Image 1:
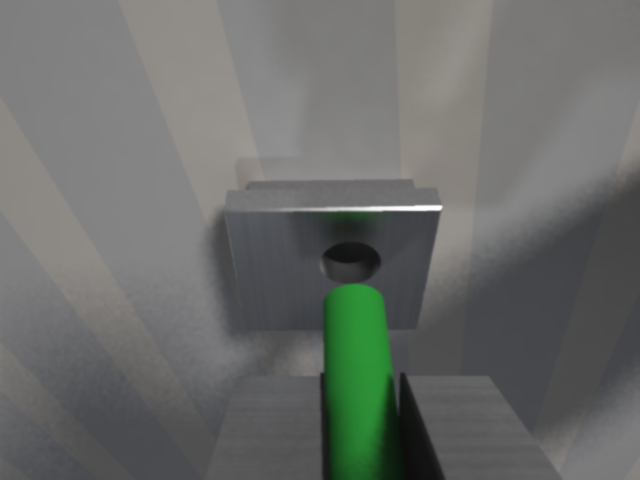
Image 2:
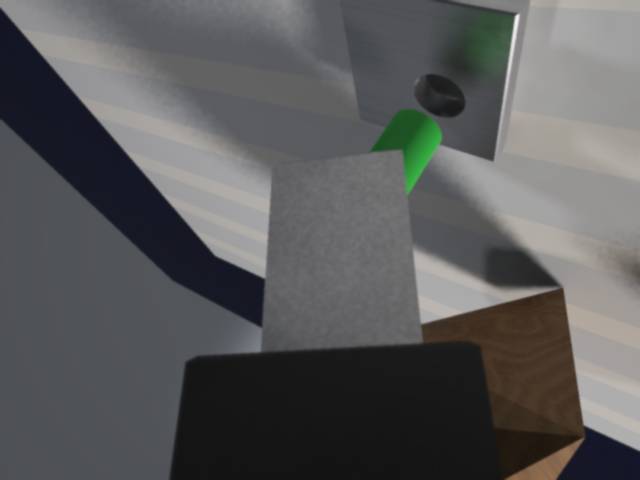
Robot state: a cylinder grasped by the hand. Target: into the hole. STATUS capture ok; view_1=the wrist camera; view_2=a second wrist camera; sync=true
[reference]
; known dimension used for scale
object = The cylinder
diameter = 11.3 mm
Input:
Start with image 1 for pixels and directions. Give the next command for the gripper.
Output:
It's lined up and straight, so push it straight in.
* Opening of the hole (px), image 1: (350, 263)
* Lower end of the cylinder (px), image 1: (353, 304)
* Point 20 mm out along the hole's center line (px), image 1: (356, 348)
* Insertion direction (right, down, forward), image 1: [0.00, -0.69, 0.72]
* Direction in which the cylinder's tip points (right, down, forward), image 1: [0.00, -0.69, 0.72]
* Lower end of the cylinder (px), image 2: (416, 129)
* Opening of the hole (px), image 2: (438, 96)
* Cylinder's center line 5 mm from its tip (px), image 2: (406, 146)
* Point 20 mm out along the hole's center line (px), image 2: (395, 162)
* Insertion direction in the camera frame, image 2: [0.53, -0.78, 0.35]
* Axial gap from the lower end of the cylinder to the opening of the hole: 10 mm
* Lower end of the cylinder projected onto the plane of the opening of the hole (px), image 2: (438, 96)
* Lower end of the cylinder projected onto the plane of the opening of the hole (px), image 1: (350, 264)
